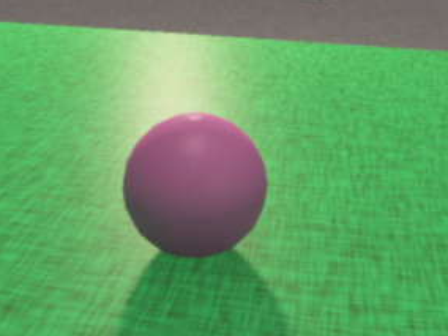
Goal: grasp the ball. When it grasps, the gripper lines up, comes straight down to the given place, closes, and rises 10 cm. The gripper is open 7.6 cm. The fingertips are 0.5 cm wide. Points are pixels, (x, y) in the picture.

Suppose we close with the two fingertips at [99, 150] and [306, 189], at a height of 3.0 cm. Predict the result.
It's held firmly, and lifts cleanly.
